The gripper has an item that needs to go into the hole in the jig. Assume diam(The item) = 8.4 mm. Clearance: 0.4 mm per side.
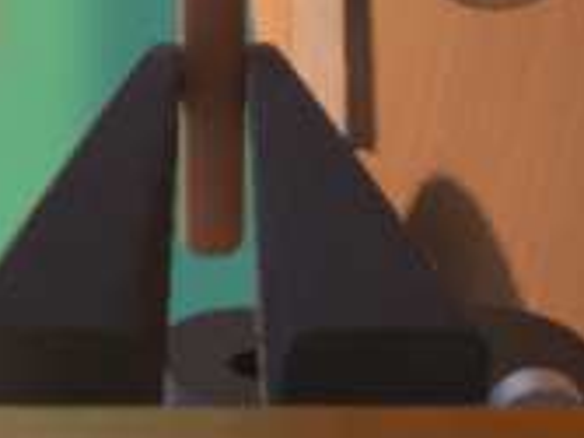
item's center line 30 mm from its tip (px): [213, 37]
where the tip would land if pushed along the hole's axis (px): [212, 367]
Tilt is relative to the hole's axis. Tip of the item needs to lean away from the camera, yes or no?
No
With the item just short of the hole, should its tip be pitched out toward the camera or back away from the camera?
Out toward the camera
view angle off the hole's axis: 67°
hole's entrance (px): [261, 364]
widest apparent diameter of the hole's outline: 67 px
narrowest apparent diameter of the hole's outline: 29 px
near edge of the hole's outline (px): [262, 379]
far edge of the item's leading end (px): [214, 218]
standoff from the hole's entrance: 0.0173 m
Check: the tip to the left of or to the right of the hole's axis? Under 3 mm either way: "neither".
left
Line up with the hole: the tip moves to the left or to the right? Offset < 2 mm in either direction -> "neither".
right
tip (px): [213, 237]
